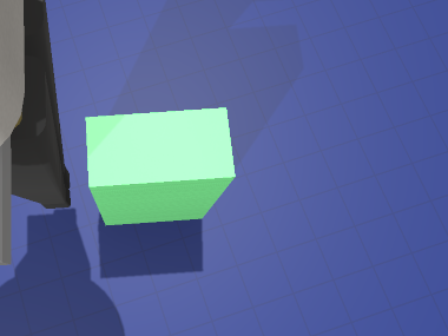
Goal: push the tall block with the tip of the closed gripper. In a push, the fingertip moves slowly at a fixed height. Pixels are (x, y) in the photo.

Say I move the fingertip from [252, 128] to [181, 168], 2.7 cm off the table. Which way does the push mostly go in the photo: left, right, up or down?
left

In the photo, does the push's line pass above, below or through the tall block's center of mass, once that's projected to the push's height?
Through it

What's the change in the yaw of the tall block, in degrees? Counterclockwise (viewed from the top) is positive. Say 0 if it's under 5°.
0
